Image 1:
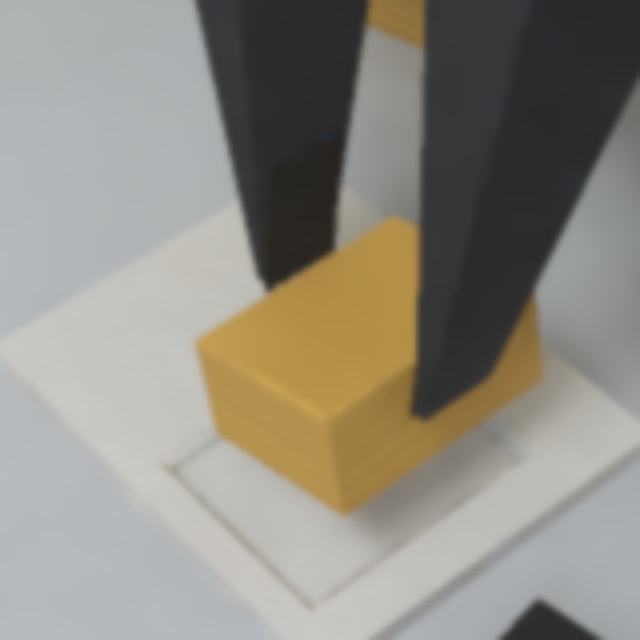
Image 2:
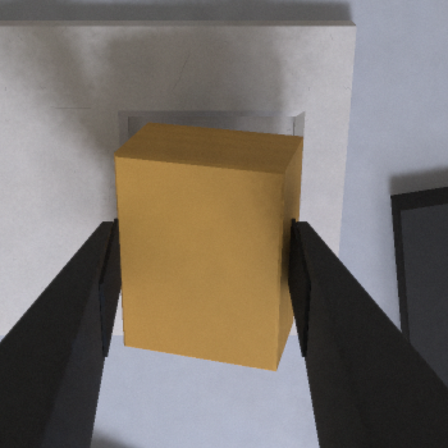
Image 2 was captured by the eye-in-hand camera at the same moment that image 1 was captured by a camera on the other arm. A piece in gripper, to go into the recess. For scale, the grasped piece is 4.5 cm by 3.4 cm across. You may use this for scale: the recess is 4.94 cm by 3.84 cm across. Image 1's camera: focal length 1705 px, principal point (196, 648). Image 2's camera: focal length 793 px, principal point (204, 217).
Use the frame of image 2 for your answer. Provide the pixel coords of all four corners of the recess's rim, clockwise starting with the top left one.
(127, 119), (296, 119), (286, 306), (135, 306)
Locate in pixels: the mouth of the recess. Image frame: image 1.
(346, 455)
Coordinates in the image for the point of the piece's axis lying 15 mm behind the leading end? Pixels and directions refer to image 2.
(205, 253)
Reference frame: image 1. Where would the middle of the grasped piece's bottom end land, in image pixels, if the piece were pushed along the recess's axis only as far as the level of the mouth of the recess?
(373, 453)
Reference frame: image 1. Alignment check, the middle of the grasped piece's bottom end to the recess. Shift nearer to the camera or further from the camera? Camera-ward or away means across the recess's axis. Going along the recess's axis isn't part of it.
Nearer
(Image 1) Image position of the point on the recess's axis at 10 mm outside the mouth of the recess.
(349, 419)
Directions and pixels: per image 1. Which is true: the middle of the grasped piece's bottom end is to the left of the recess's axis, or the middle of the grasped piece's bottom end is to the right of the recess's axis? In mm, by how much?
4.7 mm right
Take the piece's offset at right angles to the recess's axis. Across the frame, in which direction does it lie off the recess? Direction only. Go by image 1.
right
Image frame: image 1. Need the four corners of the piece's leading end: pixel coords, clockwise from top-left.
(221, 436), (407, 315), (538, 383), (344, 516)
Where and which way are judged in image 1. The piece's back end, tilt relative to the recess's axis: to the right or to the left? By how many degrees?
12° left
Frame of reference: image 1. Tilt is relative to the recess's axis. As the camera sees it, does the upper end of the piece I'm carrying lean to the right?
No
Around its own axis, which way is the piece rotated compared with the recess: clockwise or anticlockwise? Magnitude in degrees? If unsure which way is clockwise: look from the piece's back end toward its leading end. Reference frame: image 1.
0°
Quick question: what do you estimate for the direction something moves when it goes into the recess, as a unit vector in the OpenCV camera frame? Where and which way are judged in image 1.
[0.02, 0.54, 0.84]
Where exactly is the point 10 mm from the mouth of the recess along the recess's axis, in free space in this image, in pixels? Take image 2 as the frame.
(211, 236)
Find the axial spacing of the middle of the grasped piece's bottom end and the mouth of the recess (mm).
12.0
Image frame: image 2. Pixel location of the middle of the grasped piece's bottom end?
(223, 224)
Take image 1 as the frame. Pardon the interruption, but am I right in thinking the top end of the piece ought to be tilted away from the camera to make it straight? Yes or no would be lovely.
No
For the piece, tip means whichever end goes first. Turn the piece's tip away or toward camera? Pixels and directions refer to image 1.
away
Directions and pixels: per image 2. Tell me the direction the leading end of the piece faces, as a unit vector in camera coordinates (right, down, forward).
[0.28, -0.41, 0.87]
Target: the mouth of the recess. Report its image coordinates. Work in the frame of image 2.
(211, 217)
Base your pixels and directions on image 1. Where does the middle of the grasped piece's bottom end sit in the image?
(377, 410)
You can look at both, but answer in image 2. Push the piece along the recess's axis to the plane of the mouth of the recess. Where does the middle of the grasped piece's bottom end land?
(222, 202)
